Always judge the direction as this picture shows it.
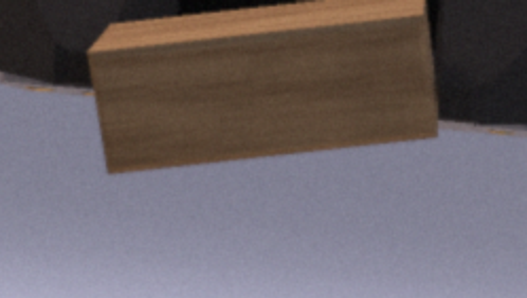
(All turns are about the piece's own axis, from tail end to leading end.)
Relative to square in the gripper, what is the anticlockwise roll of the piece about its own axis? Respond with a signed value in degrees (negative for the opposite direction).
11.8

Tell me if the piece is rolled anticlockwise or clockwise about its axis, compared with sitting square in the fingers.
anticlockwise
